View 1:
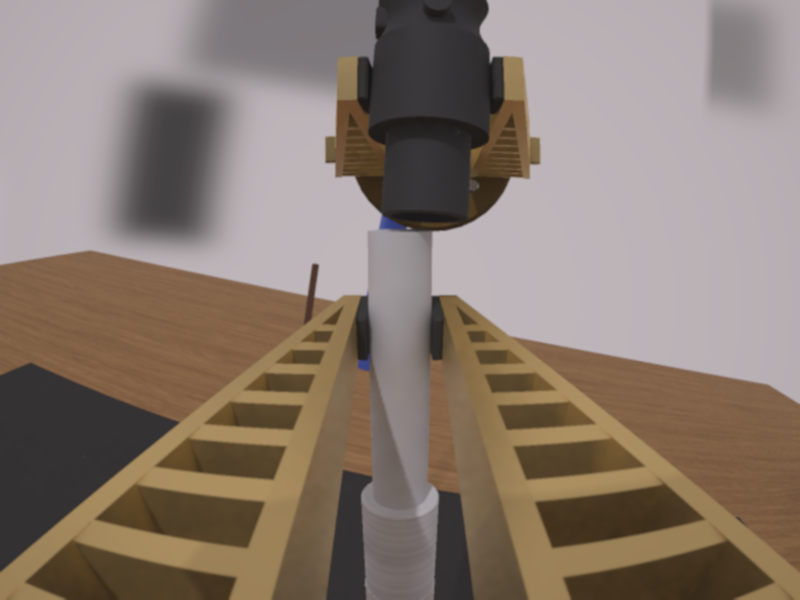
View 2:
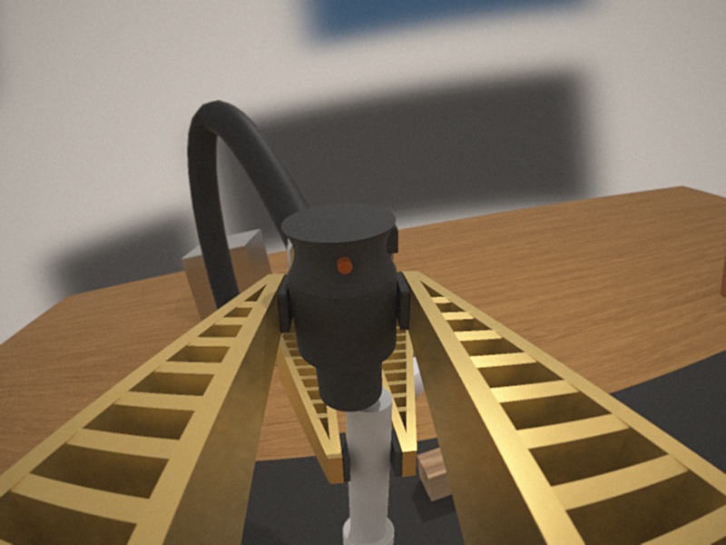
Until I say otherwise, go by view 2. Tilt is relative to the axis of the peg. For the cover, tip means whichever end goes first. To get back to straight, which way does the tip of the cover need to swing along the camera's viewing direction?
Toward the camera

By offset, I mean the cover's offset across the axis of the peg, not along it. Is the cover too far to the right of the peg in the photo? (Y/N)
N

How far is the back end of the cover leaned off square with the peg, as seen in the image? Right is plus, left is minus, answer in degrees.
-2°
